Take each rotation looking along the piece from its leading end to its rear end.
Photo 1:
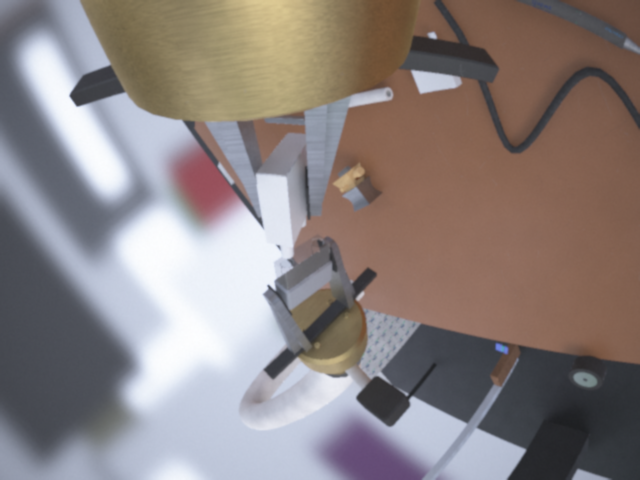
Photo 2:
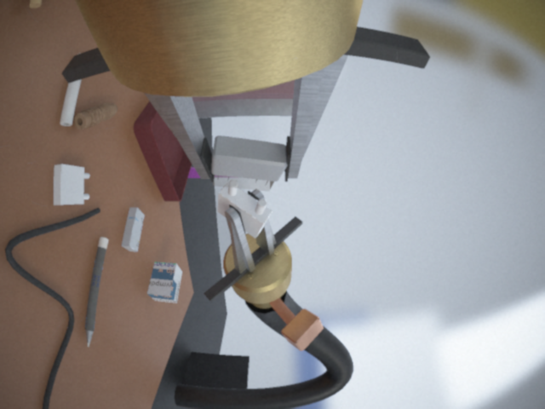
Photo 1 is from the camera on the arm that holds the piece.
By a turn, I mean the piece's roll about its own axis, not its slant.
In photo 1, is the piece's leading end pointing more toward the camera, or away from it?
Away

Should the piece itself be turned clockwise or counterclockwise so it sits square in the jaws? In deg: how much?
Clockwise, 14°

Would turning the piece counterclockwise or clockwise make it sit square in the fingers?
Clockwise
